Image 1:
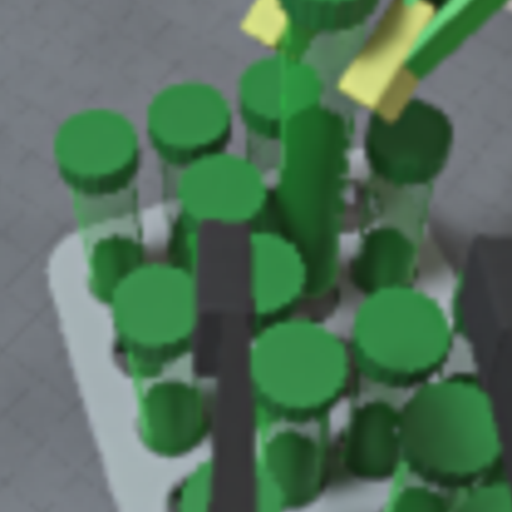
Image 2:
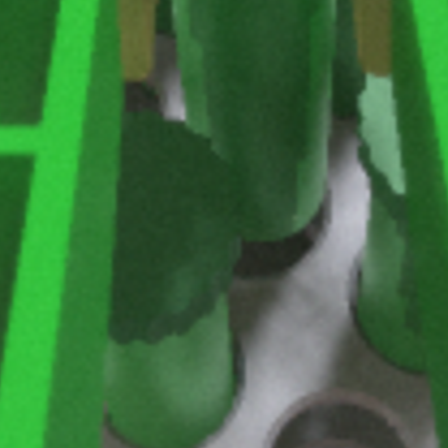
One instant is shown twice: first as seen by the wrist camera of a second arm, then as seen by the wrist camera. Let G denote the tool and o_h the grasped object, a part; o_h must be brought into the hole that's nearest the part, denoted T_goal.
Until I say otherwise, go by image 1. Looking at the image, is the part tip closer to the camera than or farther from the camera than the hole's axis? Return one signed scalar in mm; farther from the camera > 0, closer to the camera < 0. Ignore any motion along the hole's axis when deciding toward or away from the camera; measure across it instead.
0
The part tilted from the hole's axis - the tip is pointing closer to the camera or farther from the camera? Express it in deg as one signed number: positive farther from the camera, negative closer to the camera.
0
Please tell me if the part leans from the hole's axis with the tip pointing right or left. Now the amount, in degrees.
0°
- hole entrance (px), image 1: [305, 296]
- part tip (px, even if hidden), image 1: [305, 275]
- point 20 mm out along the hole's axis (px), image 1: [308, 258]
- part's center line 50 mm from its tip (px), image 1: [314, 165]
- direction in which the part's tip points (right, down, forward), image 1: [0.06, 0.54, 0.84]
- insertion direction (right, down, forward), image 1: [0.06, 0.54, 0.84]
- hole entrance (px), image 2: [256, 204]
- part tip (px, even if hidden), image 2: [259, 177]
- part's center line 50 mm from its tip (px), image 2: [254, 17]
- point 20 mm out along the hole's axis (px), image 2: [253, 151]
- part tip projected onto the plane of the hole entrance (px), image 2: [260, 204]
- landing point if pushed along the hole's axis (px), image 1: [303, 294]
